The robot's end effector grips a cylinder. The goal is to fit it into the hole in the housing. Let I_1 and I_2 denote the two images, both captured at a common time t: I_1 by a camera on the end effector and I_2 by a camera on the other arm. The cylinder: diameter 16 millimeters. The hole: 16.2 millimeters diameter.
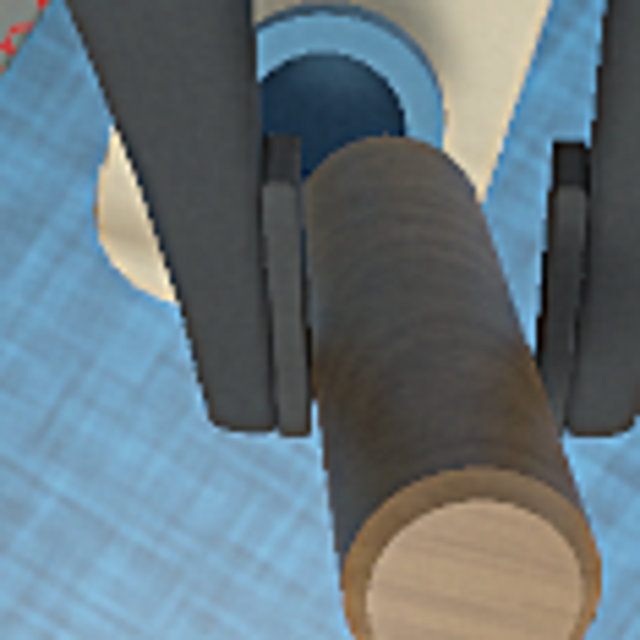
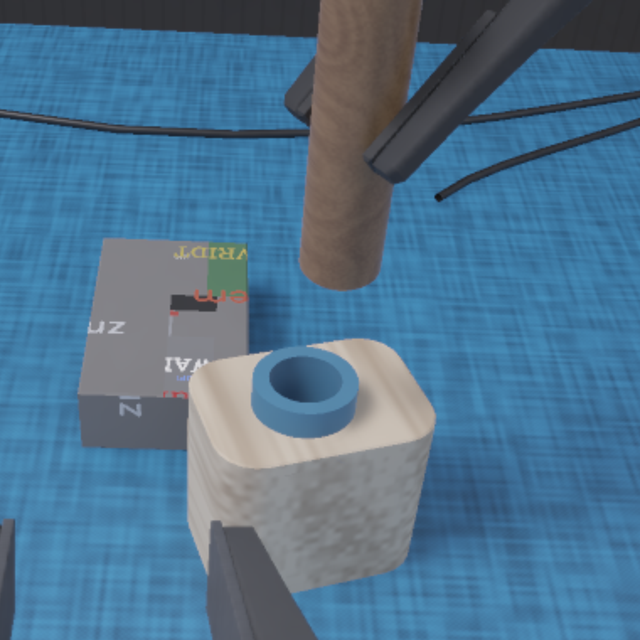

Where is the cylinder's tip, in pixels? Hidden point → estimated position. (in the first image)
(386, 219)
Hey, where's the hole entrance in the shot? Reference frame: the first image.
(323, 133)
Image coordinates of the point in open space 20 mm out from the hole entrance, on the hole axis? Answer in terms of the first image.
(314, 183)
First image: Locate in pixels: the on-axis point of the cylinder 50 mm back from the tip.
(446, 475)
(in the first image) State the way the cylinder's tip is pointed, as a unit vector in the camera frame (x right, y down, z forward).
[-0.13, -0.41, 0.90]
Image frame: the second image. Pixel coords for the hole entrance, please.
(305, 379)
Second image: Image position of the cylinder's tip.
(339, 268)
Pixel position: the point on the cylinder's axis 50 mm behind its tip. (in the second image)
(368, 29)
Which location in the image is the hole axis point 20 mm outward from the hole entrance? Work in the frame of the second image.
(313, 303)
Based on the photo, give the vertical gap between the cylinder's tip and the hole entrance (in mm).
32.4 mm
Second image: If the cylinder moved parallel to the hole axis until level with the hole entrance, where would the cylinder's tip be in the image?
(324, 395)
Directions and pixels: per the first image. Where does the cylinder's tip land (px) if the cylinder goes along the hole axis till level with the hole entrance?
(392, 134)
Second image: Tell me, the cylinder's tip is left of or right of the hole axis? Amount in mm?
right, 4.4 mm
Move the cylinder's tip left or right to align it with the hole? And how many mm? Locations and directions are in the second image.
left, 4.4 mm
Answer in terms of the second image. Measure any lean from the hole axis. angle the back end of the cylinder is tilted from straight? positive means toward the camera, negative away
+7°
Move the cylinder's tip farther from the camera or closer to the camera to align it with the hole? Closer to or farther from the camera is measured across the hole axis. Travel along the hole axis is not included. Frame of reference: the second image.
farther
